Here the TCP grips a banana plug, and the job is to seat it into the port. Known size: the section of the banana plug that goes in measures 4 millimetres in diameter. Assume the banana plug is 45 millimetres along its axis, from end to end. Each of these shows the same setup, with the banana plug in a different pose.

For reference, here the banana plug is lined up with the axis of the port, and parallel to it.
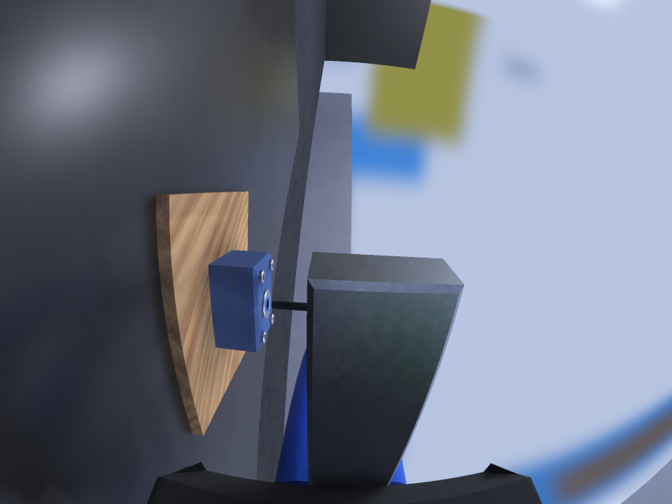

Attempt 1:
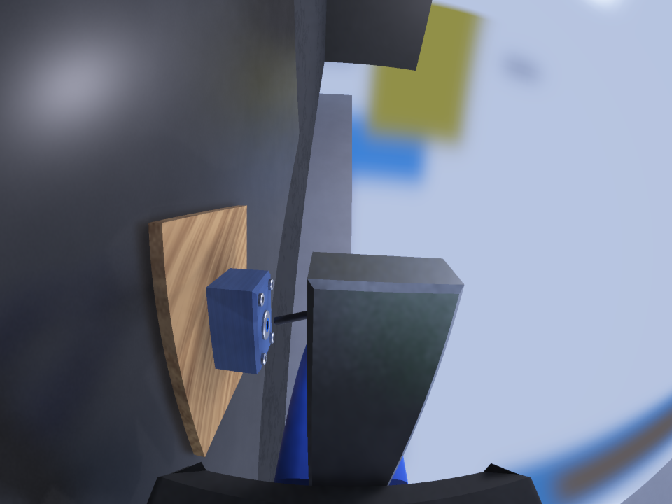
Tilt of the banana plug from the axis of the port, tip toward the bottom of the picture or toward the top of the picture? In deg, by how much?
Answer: 15° down
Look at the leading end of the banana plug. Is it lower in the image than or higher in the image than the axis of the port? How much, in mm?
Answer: 2.1 mm higher
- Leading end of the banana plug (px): (274, 321)
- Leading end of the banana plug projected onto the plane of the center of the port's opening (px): (268, 321)
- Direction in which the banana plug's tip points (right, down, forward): [-0.97, 0.21, -0.07]

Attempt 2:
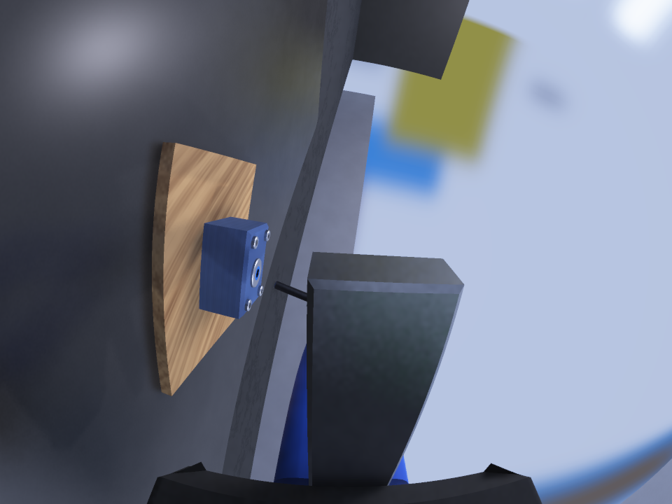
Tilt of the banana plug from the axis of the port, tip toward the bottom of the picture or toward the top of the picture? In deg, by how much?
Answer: 11° up
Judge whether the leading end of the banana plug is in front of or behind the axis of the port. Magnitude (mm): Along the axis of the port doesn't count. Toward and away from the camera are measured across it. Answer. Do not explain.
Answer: 2.2 mm behind
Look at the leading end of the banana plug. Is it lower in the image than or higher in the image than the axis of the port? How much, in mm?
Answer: 3.5 mm lower
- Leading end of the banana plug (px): (275, 284)
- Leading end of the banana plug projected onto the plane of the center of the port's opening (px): (257, 280)
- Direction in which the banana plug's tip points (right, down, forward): [-0.93, -0.37, 0.02]

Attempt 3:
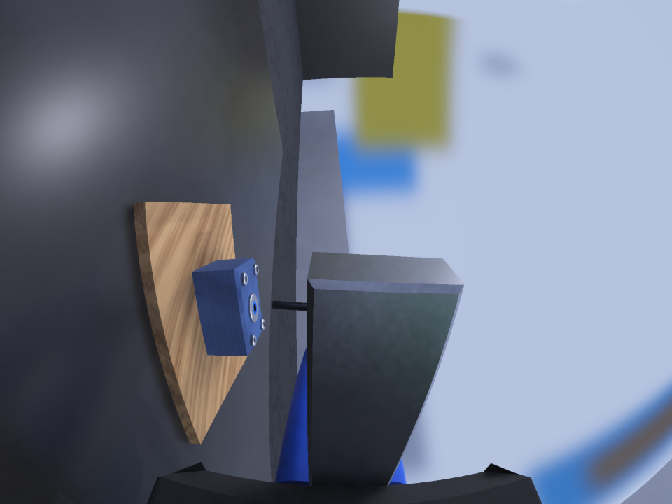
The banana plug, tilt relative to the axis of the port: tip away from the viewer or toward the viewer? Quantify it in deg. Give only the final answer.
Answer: 2° toward
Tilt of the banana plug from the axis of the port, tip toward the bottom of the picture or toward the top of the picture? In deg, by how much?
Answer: 6° up
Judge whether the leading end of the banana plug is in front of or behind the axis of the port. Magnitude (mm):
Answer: 0.4 mm behind
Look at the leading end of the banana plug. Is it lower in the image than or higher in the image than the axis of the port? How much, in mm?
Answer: 1.3 mm higher
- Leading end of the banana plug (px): (271, 304)
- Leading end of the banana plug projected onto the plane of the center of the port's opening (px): (255, 305)
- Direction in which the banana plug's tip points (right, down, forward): [-1.00, -0.05, -0.02]

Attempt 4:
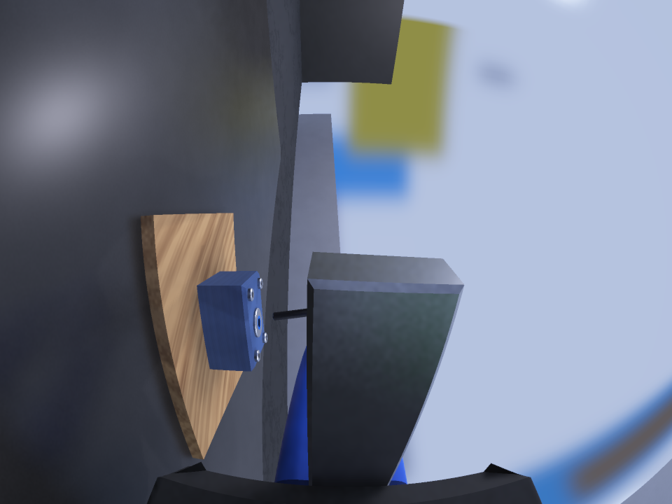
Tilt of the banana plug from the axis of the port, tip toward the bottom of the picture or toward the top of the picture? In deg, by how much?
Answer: 6° down
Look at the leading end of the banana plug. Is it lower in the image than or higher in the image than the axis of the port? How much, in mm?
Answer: 2.9 mm higher
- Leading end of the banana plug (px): (273, 316)
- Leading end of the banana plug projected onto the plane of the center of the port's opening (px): (258, 316)
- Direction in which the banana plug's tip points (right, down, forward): [-0.99, 0.13, -0.09]

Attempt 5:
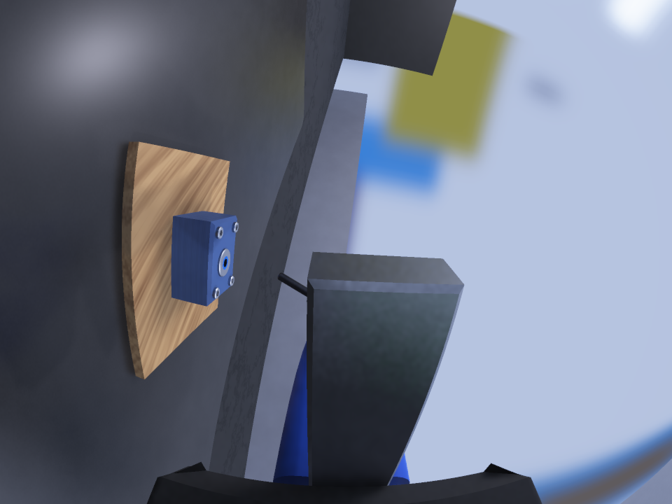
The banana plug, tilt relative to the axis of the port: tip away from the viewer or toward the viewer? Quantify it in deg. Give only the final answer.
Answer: 1° away
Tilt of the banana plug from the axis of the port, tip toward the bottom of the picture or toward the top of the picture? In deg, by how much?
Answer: 21° up
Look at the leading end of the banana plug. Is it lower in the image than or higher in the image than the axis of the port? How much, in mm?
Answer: 1.3 mm lower
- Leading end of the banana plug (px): (278, 275)
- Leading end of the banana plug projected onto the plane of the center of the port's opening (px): (224, 265)
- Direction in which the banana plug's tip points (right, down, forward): [-0.86, -0.50, 0.06]

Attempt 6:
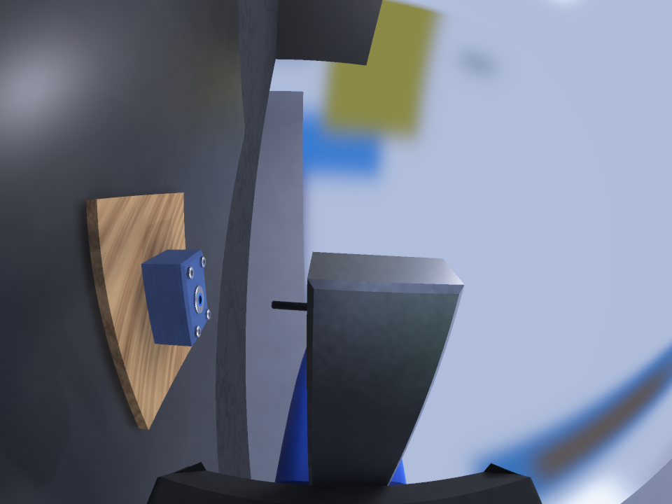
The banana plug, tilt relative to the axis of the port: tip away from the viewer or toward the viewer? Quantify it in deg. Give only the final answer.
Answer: 7° away
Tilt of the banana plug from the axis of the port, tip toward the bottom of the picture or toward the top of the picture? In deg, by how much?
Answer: 4° up
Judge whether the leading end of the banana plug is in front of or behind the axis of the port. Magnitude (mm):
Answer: 2.8 mm in front
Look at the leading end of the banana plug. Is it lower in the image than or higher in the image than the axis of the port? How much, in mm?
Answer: 1.9 mm lower
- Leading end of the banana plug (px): (271, 304)
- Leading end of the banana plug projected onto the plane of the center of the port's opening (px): (198, 303)
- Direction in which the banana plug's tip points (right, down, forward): [-1.00, -0.05, -0.02]

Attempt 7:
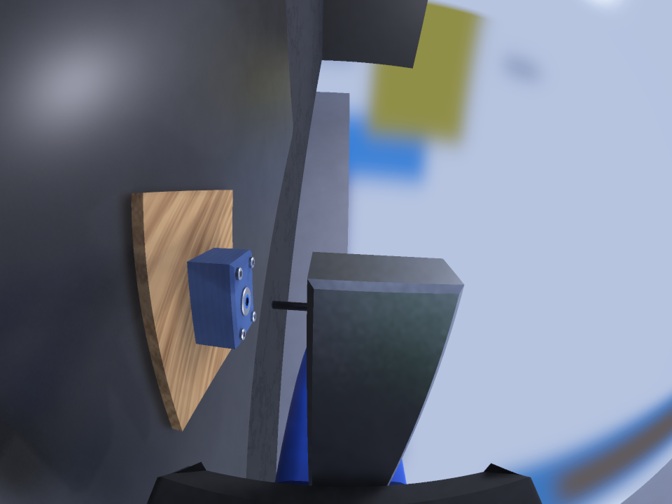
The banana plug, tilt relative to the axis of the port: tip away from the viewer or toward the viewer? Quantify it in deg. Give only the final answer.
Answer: 0°
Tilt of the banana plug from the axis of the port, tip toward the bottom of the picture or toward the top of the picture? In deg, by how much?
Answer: 0°
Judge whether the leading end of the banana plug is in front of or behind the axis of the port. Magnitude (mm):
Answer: 1.3 mm behind
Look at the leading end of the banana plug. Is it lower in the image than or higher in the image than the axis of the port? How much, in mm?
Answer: 0.6 mm lower
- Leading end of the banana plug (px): (271, 304)
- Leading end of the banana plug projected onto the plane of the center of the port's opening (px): (247, 302)
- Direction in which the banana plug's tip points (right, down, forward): [-1.00, -0.05, -0.02]
